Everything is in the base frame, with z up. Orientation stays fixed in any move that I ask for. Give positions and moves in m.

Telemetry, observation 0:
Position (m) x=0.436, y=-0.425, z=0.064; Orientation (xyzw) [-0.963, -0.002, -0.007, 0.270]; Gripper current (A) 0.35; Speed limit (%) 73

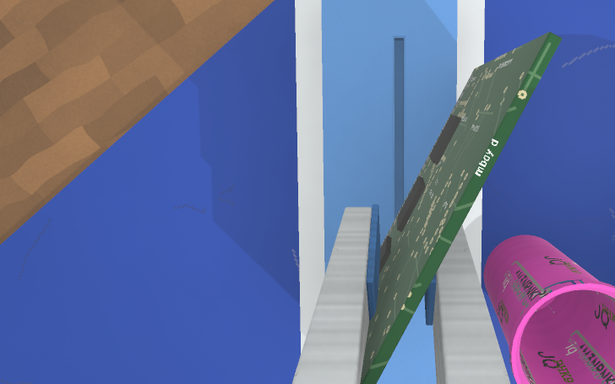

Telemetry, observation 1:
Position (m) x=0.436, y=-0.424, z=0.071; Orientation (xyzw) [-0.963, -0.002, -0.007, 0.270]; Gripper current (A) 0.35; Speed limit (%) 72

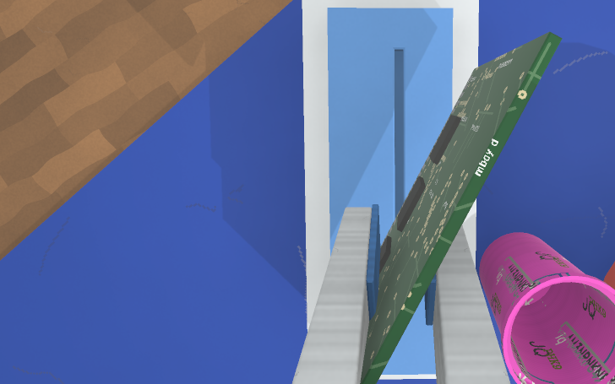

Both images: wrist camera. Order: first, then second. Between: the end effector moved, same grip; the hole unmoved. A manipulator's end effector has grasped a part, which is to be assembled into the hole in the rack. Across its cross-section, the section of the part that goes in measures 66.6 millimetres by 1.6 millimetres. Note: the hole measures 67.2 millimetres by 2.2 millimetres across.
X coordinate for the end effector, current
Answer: 0.436

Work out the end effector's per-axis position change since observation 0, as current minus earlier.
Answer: x=0.000, y=0.001, z=0.007

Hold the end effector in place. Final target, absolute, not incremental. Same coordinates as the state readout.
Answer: x=0.436, y=-0.424, z=0.071
